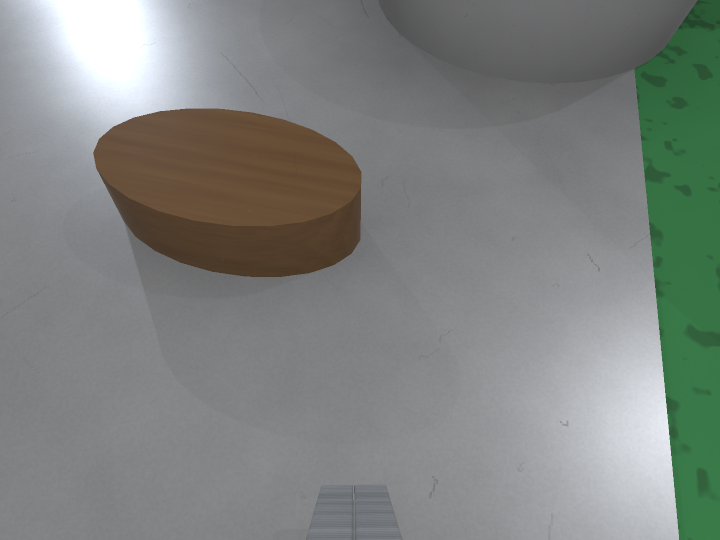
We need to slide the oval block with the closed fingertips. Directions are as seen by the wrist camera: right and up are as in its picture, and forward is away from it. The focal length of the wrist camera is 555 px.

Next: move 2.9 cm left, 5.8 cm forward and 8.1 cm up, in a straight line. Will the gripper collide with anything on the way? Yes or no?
Yes
